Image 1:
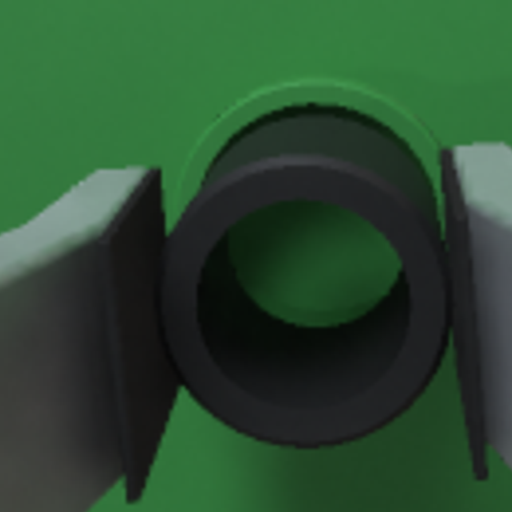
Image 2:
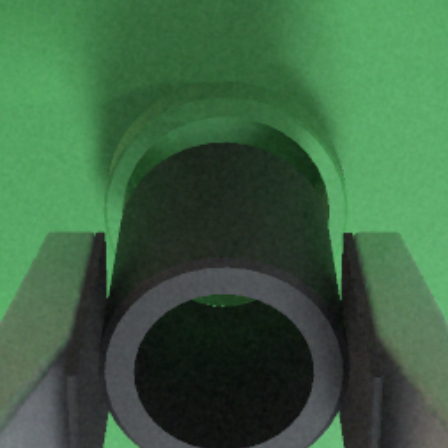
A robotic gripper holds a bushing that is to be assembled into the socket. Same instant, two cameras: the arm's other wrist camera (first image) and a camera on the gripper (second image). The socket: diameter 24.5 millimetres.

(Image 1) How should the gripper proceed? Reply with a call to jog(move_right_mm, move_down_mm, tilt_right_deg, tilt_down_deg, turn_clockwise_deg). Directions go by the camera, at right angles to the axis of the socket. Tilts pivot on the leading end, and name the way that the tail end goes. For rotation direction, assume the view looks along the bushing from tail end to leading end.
jog(-0.2, -0.1, 0, 0, 0)
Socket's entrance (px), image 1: x=316, y=225
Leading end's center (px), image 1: x=316, y=239
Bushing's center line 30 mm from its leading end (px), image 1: x=303, y=304
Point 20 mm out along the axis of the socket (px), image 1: x=309, y=262
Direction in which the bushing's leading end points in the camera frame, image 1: [-0.11, -0.02, 0.99]
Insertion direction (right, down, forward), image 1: [-0.11, -0.02, 0.99]
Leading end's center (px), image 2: x=224, y=240
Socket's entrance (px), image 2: x=225, y=214
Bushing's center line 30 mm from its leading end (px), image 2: x=223, y=371
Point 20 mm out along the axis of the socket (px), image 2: x=226, y=289
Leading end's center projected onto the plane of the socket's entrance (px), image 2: x=224, y=213
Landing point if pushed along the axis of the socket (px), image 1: x=318, y=226

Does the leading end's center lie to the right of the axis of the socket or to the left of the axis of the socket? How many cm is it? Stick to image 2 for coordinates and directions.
0.0 cm
